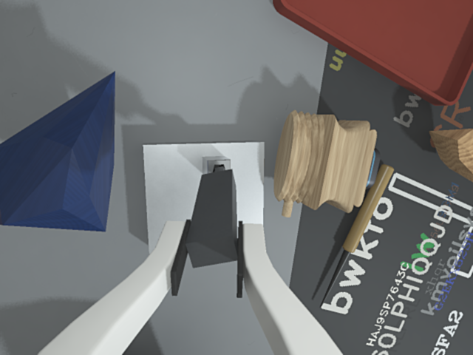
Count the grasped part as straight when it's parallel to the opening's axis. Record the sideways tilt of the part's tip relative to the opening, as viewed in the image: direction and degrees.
Right, 15°
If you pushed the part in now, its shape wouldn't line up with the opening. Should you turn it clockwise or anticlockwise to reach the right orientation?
Turn it clockwise.
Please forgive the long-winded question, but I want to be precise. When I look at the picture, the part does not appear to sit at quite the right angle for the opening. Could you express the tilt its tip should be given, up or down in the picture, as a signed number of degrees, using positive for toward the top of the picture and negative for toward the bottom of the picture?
-11°
